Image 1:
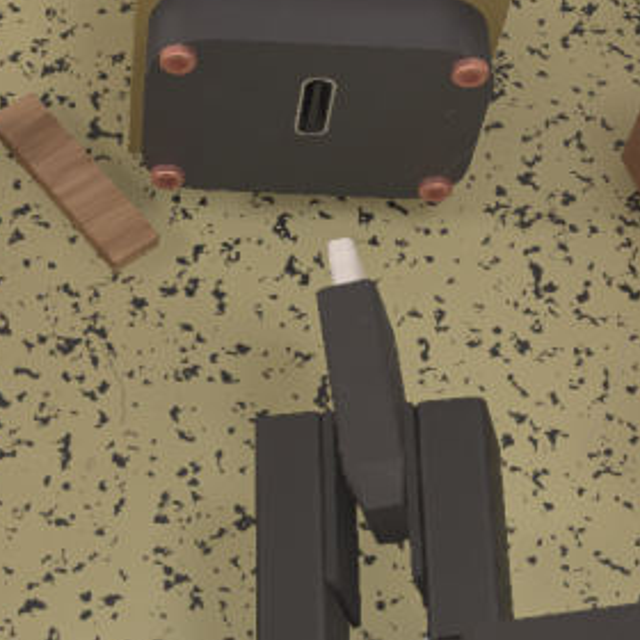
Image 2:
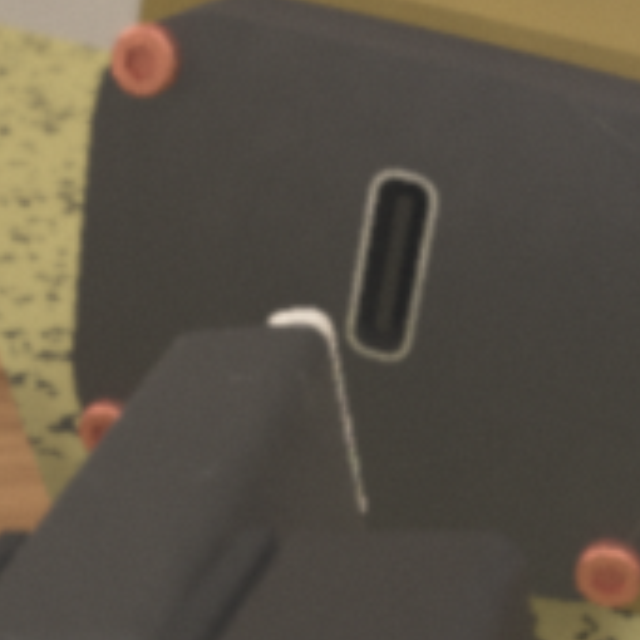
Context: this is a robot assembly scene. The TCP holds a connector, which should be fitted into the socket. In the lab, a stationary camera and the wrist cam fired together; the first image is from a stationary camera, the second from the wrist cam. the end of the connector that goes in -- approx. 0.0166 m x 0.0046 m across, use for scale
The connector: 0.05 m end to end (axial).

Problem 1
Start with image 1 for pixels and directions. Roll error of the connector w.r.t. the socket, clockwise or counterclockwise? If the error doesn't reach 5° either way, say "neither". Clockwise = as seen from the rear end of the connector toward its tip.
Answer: Counterclockwise

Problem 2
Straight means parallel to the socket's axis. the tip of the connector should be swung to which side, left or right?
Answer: right

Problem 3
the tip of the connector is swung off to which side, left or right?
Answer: left
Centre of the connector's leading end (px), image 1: (347, 261)
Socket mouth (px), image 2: (390, 267)

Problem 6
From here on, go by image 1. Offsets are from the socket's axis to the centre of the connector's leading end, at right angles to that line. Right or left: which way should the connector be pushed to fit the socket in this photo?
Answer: It should be pushed to the left.
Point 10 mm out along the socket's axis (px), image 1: (316, 151)
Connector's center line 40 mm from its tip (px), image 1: (381, 469)
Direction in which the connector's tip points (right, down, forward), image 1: [-0.08, -0.81, 0.59]
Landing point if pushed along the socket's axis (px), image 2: (442, 265)
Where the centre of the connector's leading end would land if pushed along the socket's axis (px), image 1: (340, 104)
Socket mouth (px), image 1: (314, 107)

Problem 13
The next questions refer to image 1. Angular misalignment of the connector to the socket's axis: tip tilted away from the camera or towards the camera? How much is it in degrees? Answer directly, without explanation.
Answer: Towards, 1°
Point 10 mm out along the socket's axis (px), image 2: (357, 304)

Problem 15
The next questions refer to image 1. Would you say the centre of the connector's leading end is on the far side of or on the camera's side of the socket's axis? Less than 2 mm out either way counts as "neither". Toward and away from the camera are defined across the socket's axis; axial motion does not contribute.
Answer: neither

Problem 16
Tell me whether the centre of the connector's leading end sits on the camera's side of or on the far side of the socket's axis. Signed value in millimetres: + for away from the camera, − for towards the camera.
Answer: -1
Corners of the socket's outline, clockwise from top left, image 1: (305, 79), (334, 80), (323, 134), (296, 132)
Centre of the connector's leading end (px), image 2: (317, 420)
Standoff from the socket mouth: 34 mm

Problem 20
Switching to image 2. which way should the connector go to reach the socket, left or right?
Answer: left

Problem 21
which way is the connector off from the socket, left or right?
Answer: right
